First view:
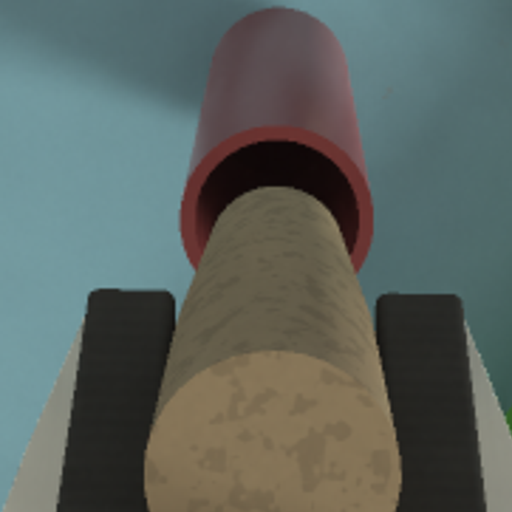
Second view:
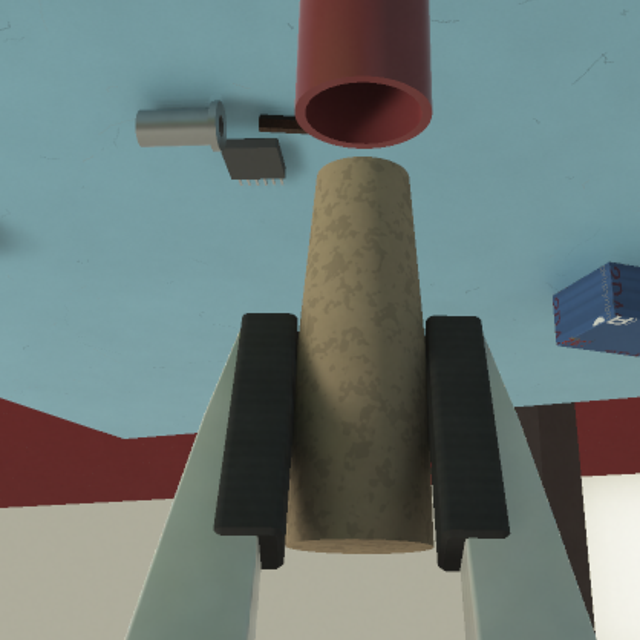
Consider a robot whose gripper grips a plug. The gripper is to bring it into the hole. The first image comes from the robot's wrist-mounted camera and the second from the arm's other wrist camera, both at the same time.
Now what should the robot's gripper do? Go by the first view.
It's lined up and straight, so slide it straight in.
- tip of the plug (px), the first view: (276, 251)
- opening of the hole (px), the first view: (276, 220)
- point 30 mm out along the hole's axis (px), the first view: (275, 334)
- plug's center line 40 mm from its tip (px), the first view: (273, 442)
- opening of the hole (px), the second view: (363, 114)
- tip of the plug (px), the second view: (363, 178)
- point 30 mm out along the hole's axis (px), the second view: (361, 330)
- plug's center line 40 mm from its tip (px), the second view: (359, 500)
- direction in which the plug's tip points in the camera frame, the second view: [0.01, -0.90, 0.43]
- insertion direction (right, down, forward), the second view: [0.01, -0.90, 0.43]
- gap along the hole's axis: 9.6 mm
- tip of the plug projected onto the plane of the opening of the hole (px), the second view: (363, 114)
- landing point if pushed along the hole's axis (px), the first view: (276, 220)
